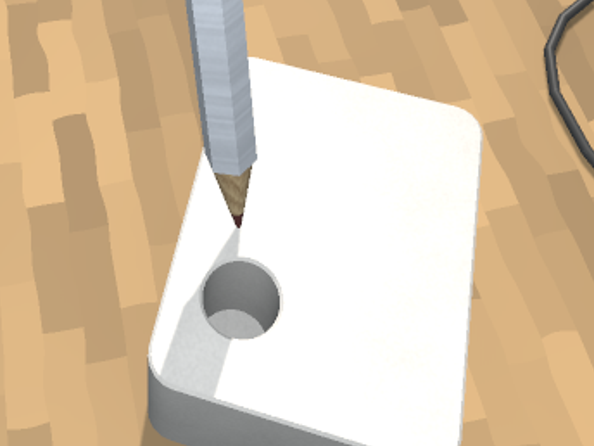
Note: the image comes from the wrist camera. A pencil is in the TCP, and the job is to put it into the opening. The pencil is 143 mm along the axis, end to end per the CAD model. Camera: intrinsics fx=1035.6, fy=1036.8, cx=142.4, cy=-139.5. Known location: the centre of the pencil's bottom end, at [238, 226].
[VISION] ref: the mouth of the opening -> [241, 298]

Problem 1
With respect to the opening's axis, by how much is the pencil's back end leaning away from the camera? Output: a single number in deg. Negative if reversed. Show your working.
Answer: Leading end at [238, 226]
50 mm back along its center line: [219, 48]
If it were straight, that would be at [257, 103]
The difference has a component of 52.4 px further from the camera
At about 4.78 px/mm, that's 52.4 / 4.78 = 11.0 mm
Its back end leans asin(11.0 / 50) = 13° that way, so its leading end points nearer to the camera
=> 13
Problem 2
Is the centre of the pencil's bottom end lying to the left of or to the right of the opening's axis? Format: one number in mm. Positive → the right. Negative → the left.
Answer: -3.0
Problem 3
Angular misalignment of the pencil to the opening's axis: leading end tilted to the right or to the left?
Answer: right
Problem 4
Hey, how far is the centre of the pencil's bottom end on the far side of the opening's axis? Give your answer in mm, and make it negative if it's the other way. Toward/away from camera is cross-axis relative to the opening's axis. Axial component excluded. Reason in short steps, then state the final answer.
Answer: Leading end at [238, 226], opening at [241, 298]
Gap along the axis ≈ 0.3 mm
Pushed straight in, it lands at [238, 226]
Its miss has a component of 69.1 px further from the camera
Scale that way ≈ 4.76 px/mm
Offset = 69.1 / 4.76 = 14.5 mm
=> 14.5
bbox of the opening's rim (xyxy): [202, 259, 280, 338]
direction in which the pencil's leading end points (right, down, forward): [0.12, 0.84, 0.52]
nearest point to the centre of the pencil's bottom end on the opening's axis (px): [241, 297]
